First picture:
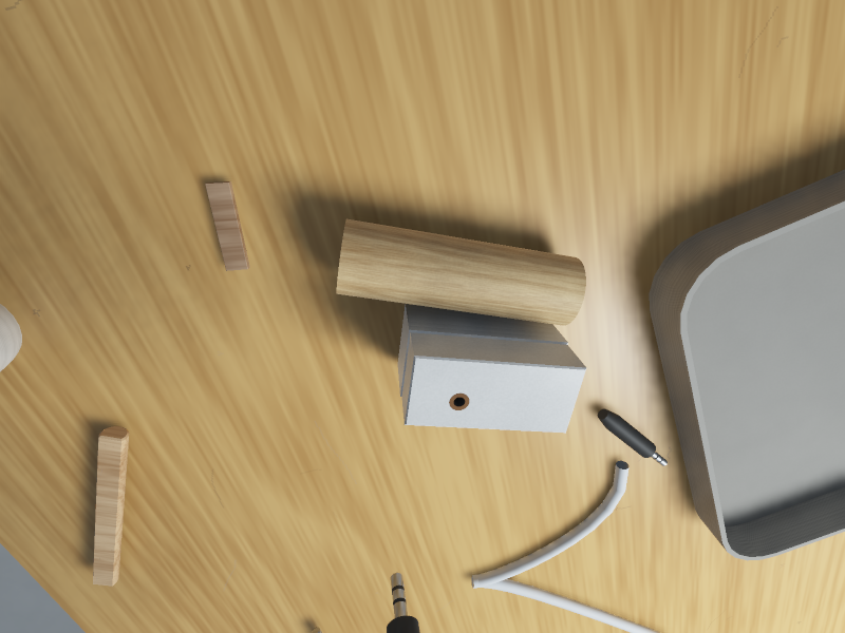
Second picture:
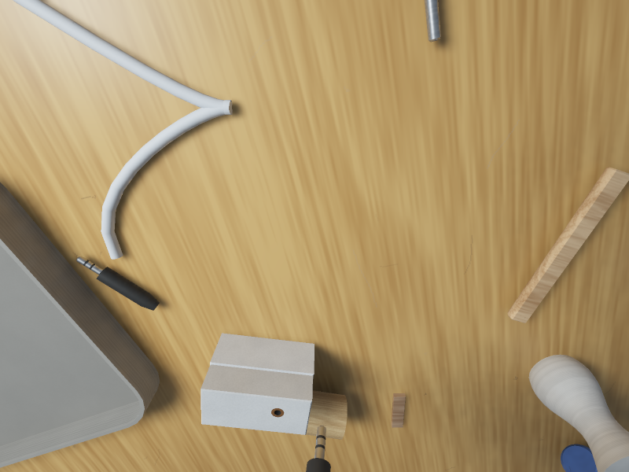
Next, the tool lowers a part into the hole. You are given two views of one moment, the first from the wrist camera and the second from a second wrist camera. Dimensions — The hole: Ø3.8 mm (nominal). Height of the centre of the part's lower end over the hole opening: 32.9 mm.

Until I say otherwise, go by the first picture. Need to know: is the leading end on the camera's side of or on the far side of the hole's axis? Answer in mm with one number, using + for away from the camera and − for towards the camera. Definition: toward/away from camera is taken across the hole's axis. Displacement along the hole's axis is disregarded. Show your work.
The first picture: leading end at [396, 575], hole at [459, 401]
The second picture: leading end at [321, 427], hole at [277, 412]
Let g be the gap along the axis, d the offset away from the first picture's camera, and s the offset to the right in the first picture
s ≈ -26.2 mm
In the first picture it looks 41.8 mm out along the axis: 0.59 g + 0.8 d + 0.12 s = 41.8
In the second picture it looks 3.4 mm out along the axis: 0.8 g - 0.59 d + 0.15 s = 3.4
Solving: g = 32.8 mm, d = 32.0 mm
Answer: 32.0
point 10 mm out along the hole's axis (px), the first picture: [464, 421]
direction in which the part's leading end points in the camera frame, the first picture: [-0.17, -0.40, 0.90]
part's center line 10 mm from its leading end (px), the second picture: [319, 454]
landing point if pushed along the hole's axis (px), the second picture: [321, 362]
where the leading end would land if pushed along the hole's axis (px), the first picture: [392, 487]
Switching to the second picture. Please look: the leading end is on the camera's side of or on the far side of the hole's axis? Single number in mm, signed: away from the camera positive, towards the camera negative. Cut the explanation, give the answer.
-36.3
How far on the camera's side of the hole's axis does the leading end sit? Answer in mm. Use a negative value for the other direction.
36.3
